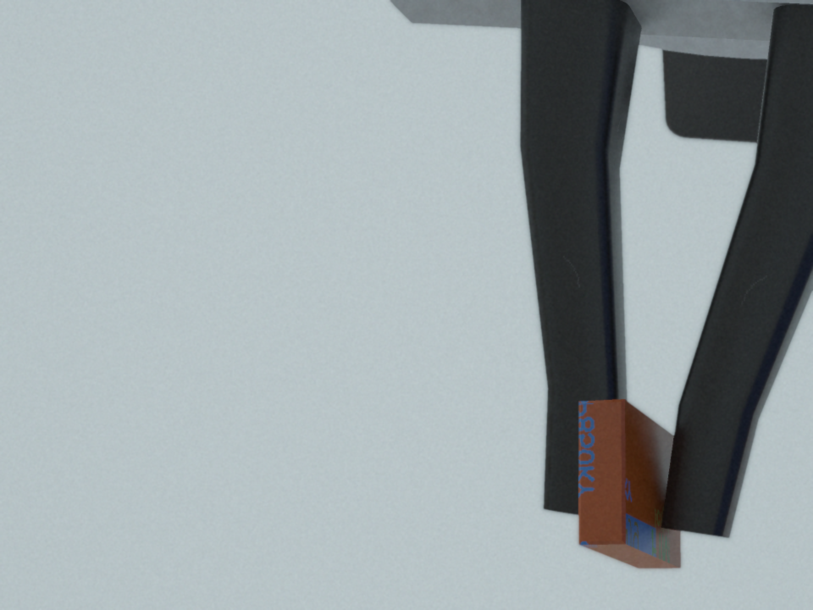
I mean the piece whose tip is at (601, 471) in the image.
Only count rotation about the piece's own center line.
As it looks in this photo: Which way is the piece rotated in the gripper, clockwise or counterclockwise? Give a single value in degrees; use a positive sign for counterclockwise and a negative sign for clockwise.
9
